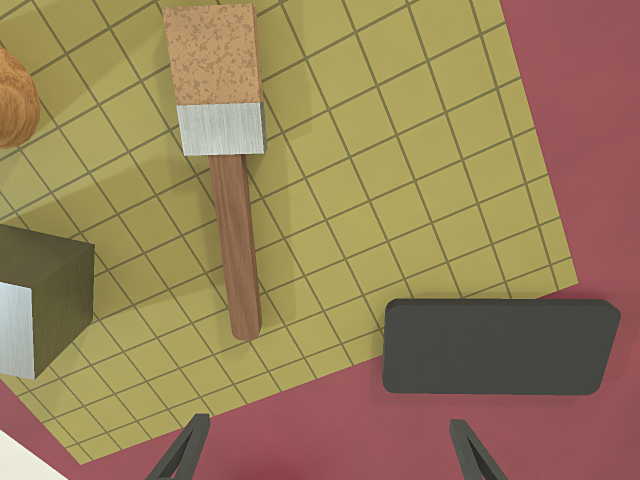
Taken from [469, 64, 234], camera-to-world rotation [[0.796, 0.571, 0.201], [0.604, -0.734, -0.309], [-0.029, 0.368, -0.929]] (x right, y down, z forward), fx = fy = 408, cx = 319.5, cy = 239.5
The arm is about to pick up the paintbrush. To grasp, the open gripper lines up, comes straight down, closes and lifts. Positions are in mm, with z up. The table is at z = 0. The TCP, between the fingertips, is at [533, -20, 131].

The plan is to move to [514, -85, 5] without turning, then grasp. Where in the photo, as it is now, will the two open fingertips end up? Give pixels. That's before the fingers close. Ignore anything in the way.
[188, 315] and [307, 317]

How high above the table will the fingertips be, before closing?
5 mm

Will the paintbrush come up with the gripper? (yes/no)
yes

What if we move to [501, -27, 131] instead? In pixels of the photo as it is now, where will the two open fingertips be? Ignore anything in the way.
[115, 386] and [361, 391]

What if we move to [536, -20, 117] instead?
[228, 392] and [445, 397]

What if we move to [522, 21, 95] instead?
[269, 267] and [479, 270]

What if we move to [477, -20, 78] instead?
[133, 259] and [318, 261]
